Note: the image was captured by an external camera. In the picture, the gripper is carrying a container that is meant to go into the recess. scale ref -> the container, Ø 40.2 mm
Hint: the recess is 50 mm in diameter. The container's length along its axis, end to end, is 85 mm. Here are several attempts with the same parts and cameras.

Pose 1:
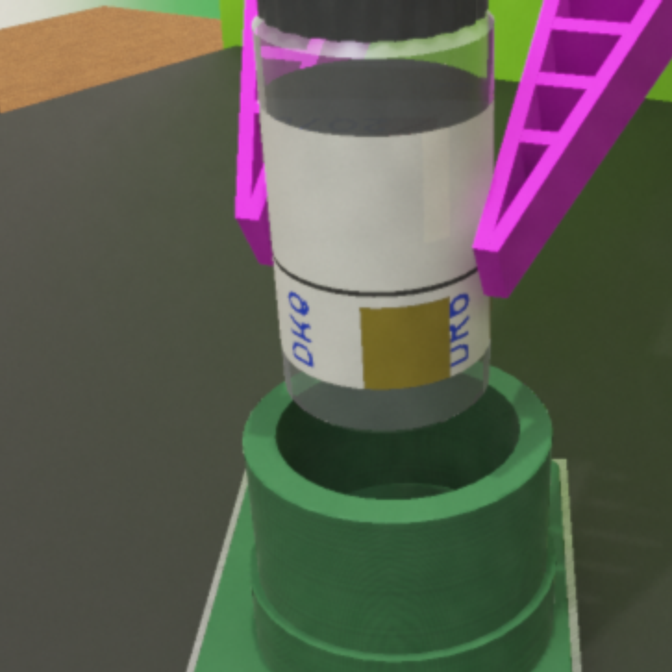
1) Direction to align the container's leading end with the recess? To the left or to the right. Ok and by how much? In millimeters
1.6 mm right
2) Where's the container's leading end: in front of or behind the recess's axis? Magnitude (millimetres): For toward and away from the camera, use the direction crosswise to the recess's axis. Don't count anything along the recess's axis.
1.7 mm in front
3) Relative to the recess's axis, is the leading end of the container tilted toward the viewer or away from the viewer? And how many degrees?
0.1° away
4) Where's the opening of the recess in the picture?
x=398, y=426

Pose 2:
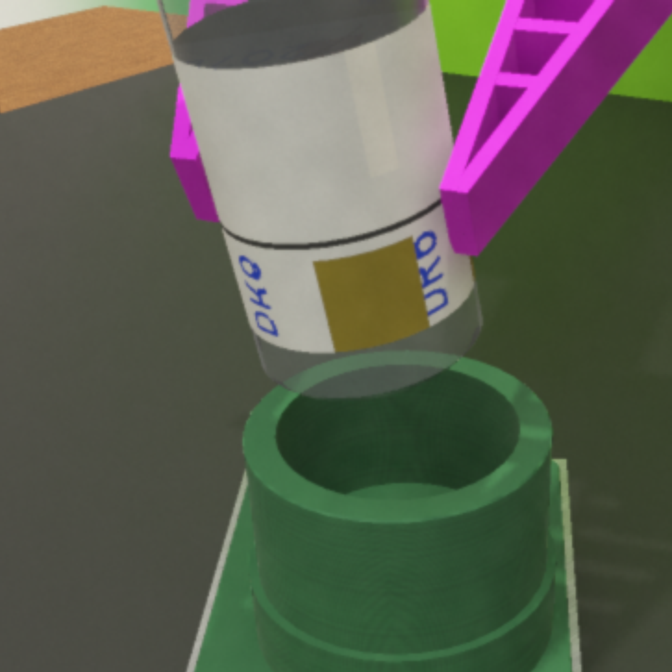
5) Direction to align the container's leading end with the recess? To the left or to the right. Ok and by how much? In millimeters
4.0 mm right
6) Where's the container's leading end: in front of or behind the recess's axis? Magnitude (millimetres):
17.4 mm in front
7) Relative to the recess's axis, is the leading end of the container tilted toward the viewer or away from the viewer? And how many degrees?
0.1° away
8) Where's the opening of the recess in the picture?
x=398, y=426

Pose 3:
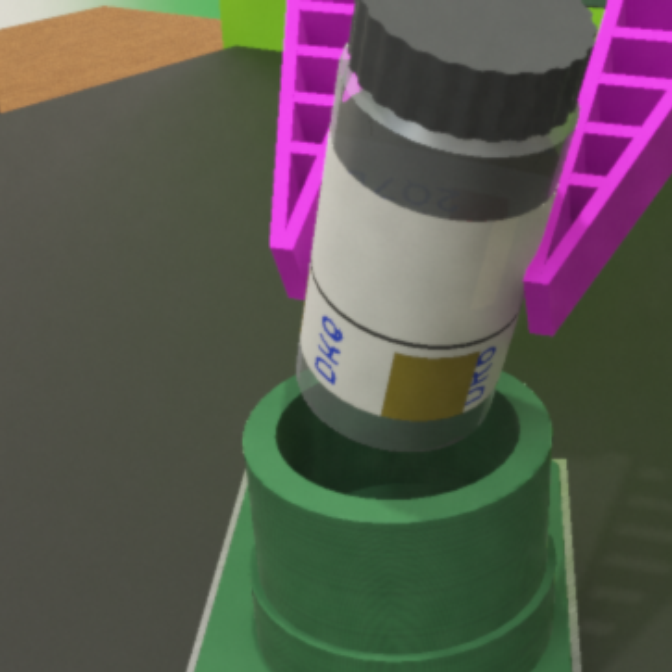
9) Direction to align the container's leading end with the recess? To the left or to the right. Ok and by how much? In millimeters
0.6 mm right
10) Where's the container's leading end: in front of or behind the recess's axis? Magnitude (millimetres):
4.6 mm behind
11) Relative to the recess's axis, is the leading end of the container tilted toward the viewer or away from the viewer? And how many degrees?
13.6° away
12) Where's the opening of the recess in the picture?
x=398, y=426

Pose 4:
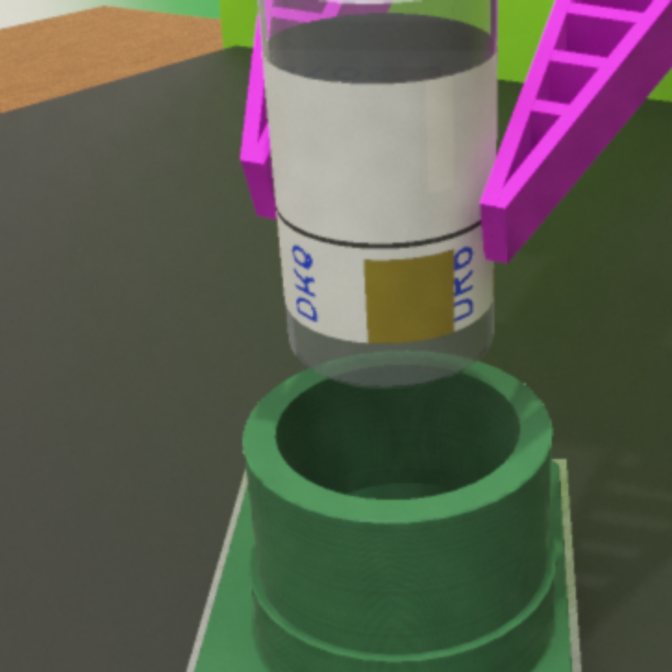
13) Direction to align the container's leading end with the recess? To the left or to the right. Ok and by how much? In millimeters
0.6 mm right
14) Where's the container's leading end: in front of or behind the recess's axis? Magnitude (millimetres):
2.5 mm behind
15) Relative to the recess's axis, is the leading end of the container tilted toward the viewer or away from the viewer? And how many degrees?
0.0°
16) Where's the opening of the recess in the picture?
x=398, y=426

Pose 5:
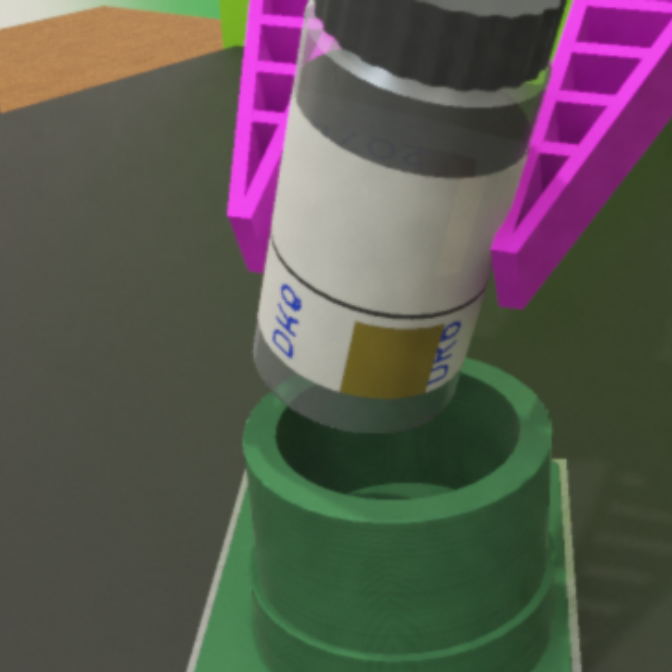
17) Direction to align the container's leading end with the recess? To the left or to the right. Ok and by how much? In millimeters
8.1 mm right
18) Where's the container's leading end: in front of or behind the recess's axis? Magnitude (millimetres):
0.9 mm in front
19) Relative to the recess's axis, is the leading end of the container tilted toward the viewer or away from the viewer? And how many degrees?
10.7° away
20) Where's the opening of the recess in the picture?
x=398, y=426

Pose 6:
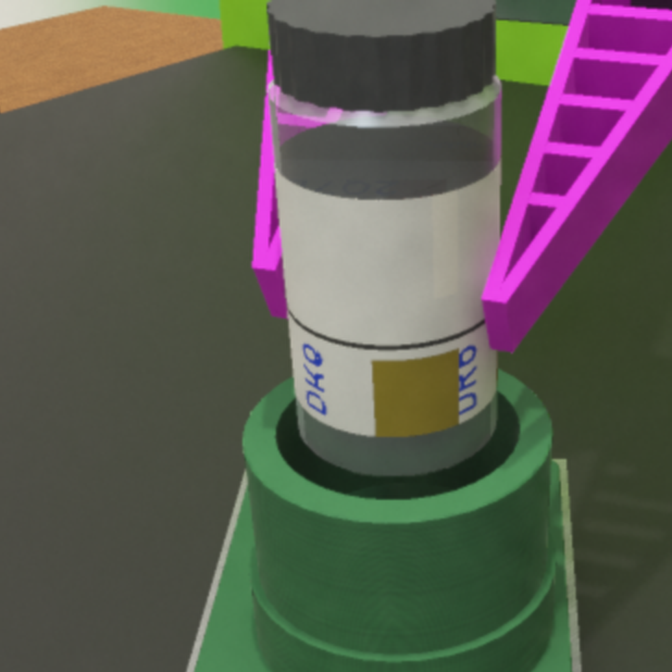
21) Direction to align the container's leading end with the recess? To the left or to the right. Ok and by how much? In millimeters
0.0 mm
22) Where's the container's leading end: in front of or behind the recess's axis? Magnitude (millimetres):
0.0 mm
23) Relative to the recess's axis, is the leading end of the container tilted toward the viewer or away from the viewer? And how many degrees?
0.0°
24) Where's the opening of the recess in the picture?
x=398, y=426

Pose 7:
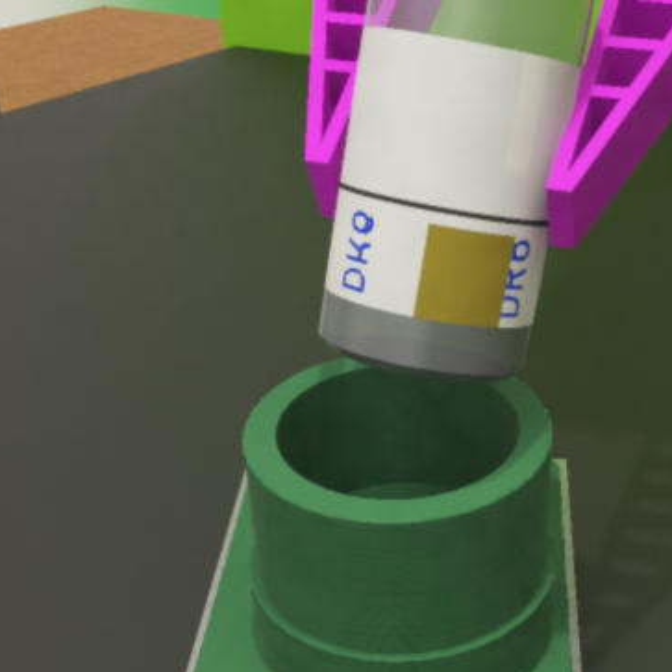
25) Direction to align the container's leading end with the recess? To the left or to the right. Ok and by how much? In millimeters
4.8 mm left
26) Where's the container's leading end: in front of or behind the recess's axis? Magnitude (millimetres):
4.2 mm in front
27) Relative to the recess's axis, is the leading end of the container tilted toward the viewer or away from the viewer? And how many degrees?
18.9° toward
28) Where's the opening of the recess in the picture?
x=398, y=426

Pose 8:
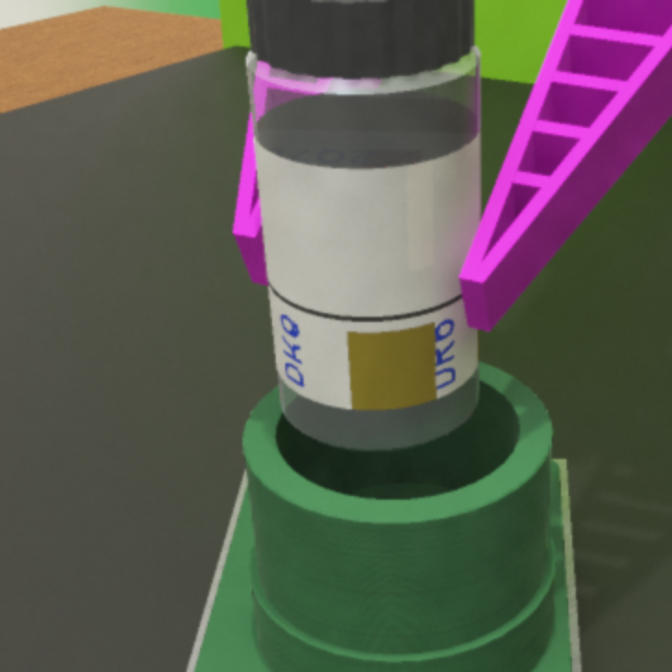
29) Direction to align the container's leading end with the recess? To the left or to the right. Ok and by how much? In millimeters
3.4 mm right
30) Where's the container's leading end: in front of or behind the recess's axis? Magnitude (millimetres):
2.5 mm behind
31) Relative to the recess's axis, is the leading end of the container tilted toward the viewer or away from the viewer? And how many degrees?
0.0°
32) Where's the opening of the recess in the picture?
x=398, y=426
